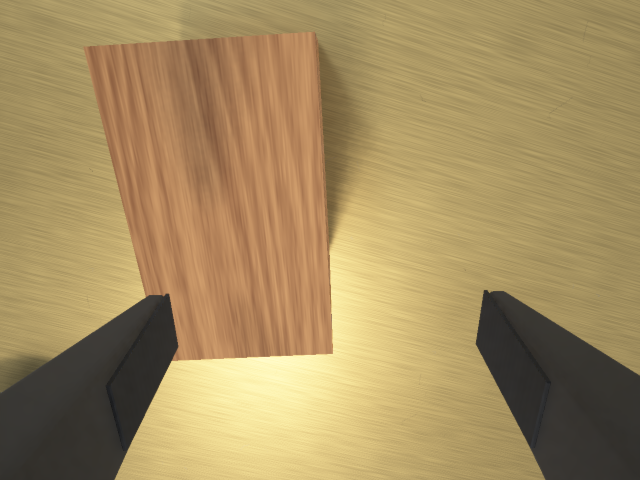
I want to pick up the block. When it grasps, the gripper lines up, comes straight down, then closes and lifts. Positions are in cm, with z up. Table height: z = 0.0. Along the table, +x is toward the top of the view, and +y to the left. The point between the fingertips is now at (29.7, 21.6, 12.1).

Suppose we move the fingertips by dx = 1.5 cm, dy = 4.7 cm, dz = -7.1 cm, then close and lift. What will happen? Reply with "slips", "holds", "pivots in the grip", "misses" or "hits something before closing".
hits something before closing

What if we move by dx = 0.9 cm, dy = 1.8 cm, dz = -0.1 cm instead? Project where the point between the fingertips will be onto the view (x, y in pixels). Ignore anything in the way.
(253, 284)

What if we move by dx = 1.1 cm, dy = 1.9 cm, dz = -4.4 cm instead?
(270, 218)

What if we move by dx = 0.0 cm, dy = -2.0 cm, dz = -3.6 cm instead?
(385, 257)

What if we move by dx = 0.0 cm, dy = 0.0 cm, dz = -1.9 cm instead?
(325, 282)

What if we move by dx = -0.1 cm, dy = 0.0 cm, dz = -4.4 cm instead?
(325, 249)

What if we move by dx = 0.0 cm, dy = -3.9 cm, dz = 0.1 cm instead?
(479, 322)
